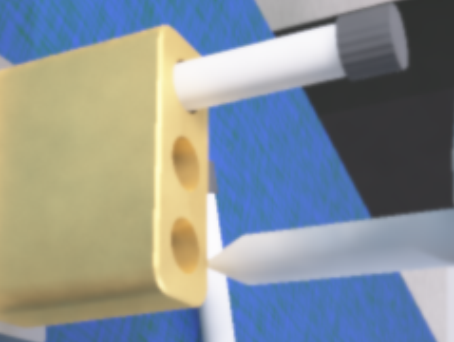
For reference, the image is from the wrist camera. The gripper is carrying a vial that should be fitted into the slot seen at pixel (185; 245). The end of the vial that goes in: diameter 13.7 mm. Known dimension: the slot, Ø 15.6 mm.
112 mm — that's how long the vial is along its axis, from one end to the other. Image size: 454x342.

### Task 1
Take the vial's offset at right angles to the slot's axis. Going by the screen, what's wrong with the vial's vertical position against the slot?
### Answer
It's low
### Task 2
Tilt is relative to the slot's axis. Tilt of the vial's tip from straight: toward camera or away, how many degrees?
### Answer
Away, 8.1°
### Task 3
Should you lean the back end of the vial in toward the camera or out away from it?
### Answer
away
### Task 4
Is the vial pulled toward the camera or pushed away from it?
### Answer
pushed
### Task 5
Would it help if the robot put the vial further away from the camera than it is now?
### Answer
No
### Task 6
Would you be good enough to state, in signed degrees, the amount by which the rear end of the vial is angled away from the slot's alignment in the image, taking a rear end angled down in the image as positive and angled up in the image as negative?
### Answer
+1.5°
